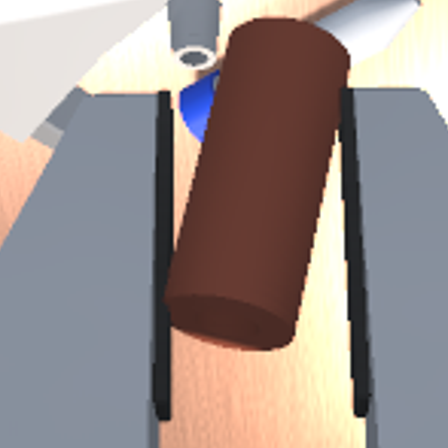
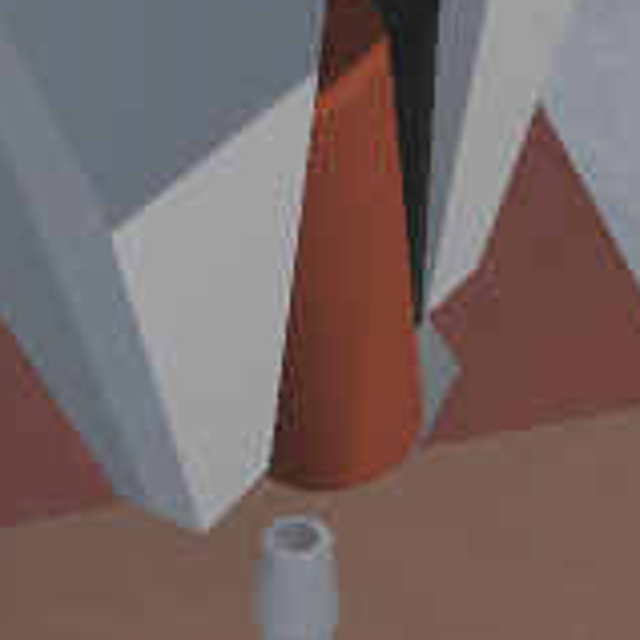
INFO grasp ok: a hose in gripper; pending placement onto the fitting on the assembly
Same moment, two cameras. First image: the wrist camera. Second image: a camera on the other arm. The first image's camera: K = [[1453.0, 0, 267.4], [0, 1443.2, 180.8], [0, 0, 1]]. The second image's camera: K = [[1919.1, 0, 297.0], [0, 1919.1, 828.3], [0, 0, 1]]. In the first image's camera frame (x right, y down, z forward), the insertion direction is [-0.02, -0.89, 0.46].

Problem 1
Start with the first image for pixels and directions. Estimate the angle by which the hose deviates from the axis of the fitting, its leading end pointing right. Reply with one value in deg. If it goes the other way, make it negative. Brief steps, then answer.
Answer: Leading end at (289, 50)
20 mm back along its center line: (243, 253)
If it were straight, that would be at (297, 258)
The difference has a component of 53.9 px left
At about 12.31 px/mm, that's 53.9 / 12.31 = 4.4 mm
Its back end leans asin(4.4 / 20) = 13° that way, so its leading end points right
Answer: 13
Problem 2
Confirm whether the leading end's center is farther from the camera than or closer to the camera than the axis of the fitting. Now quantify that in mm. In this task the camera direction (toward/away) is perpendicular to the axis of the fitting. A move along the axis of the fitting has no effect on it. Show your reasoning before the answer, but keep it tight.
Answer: The first image: leading end at (289, 50), fitting at (194, 58)
The second image: leading end at (332, 423), fitting at (297, 537)
Let g be the gap along the axis, d the offset away from the first image's camera, and s the offset to the right in the first image
s ≈ 8.5 mm
In the first image it looks -0.7 mm out along the axis: 0.85 g + 0.53 d - 0.02 s = -0.7
In the second image it looks 2.1 mm across the axis (right is positive): 0.84 d + 0.55 s = 2.1
Solving: g = 1.3 mm, d = -3.1 mm
Answer: closer, 3.1 mm
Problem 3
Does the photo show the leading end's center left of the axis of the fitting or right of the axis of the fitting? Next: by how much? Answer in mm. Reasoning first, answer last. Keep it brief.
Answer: Leading end at (289, 50), fitting at (194, 58)
Gap along the axis ≈ 1.3 mm
Pushed straight on, it lands at (289, 38)
Its miss has a component of 95.5 px right
Scale that way ≈ 11.27 px/mm
Offset = 95.5 / 11.27 = 8.5 mm
Answer: right, 8.5 mm
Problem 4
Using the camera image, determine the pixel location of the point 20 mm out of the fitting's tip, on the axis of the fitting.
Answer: (194, 261)
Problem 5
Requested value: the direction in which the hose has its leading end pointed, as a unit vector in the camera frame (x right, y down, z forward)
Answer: [0.20, -0.87, 0.45]
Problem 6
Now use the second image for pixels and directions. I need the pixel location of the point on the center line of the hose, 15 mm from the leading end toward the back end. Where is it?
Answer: (301, 230)
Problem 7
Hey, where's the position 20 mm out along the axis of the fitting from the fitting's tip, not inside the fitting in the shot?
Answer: (297, 225)
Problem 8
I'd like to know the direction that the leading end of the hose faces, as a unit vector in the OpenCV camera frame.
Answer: [0.12, 0.50, 0.86]
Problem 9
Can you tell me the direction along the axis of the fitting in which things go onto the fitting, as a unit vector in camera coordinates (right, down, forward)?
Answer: [0.00, 0.65, 0.76]
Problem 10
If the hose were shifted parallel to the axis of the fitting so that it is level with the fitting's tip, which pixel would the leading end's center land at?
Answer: (331, 441)
